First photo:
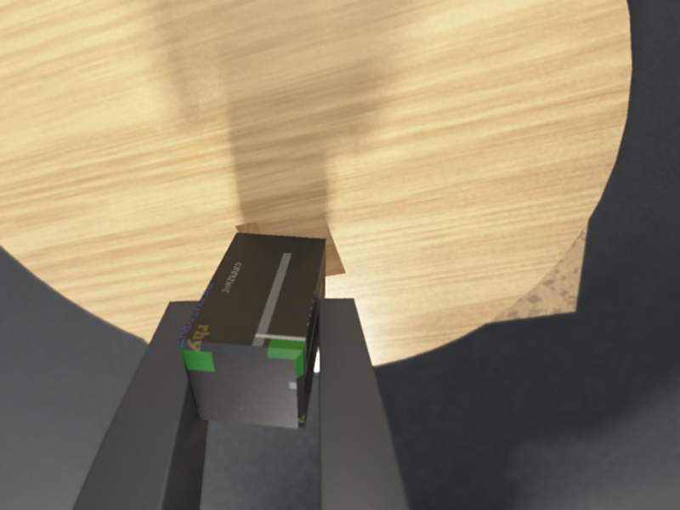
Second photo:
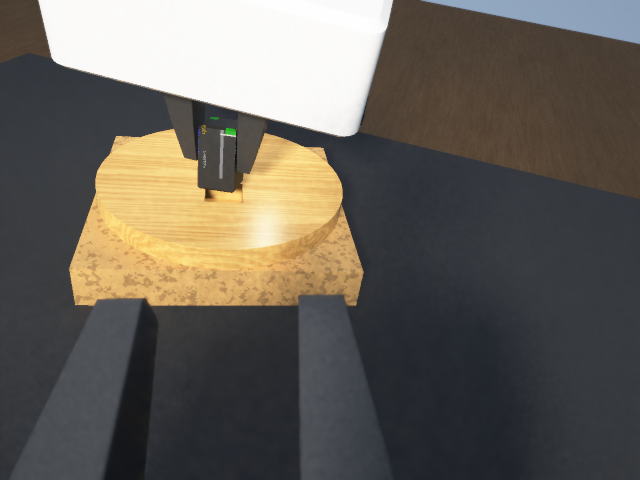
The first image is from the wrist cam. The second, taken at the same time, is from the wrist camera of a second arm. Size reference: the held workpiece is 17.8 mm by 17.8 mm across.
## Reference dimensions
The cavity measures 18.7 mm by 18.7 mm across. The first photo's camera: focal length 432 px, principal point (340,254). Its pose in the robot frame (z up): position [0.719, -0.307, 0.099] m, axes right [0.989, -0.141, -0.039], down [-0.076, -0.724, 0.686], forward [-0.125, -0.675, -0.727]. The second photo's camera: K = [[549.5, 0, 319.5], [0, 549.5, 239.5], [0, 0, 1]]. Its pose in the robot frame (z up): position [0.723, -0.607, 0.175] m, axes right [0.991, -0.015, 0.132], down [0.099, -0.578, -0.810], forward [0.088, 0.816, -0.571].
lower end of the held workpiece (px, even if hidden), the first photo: (283,269)
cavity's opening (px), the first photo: (292,250)
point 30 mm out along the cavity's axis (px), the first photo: (271,374)
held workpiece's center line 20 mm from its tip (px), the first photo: (261,337)
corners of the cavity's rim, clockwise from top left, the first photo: (234,225), (321,208), (346,273), (268,286)
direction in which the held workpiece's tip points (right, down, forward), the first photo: [0.08, -0.56, 0.82]
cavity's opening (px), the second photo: (224,192)
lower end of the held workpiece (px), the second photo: (220,185)
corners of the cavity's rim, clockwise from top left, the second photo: (205,182), (242,183), (243,203), (204,201)
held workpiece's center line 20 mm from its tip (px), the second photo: (222,145)
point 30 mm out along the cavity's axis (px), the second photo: (226,137)
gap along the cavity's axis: 4.5 mm
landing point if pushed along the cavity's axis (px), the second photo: (220,193)
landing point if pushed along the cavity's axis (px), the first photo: (286,254)
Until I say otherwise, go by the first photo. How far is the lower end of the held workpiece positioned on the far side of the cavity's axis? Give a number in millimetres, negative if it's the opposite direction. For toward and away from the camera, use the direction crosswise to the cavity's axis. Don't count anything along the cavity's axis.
+1.5
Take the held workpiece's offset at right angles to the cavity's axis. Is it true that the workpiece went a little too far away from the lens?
Yes
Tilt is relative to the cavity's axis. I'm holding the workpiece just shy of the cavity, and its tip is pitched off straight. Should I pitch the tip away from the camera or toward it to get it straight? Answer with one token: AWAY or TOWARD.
TOWARD
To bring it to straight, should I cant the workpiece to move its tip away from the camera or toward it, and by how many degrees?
Tip toward the camera, 8°
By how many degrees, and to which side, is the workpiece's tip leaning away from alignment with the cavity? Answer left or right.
4 degrees, right
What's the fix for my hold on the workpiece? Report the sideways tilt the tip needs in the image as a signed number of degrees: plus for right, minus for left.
-4°
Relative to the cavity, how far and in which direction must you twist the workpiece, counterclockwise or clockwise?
Twist it 17° counterclockwise.
